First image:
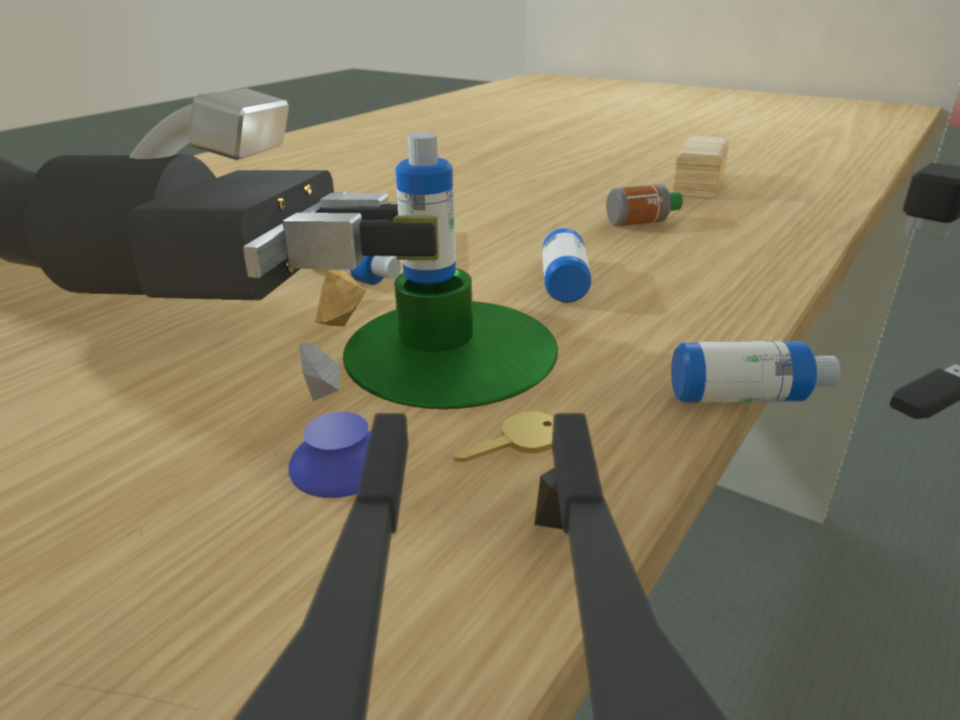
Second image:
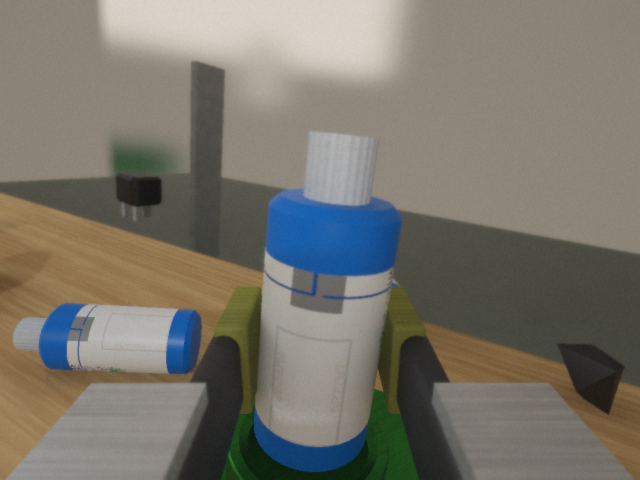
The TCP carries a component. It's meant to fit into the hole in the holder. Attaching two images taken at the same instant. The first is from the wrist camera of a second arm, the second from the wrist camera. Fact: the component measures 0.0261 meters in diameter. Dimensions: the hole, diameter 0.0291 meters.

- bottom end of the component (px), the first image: (429, 275)
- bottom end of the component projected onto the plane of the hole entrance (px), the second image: (308, 438)
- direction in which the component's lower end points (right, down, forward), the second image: [-0.10, 0.96, 0.27]
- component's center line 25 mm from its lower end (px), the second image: (320, 335)
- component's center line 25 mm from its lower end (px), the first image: (427, 226)
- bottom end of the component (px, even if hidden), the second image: (309, 430)
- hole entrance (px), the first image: (433, 280)

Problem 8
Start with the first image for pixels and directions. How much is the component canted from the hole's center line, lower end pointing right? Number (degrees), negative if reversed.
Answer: +0.1
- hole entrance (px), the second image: (309, 433)
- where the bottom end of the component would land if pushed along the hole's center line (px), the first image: (430, 279)
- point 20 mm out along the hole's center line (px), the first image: (431, 241)
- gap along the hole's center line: 2.4 mm
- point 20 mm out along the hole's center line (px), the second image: (317, 361)
